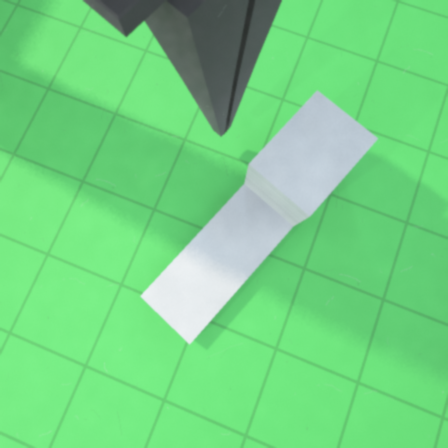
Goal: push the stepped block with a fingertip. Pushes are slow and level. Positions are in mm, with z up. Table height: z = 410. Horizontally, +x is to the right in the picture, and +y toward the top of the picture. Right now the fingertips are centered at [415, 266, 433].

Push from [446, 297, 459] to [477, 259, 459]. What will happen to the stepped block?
It slides, and turns clockwise by about 10° (seen from above).
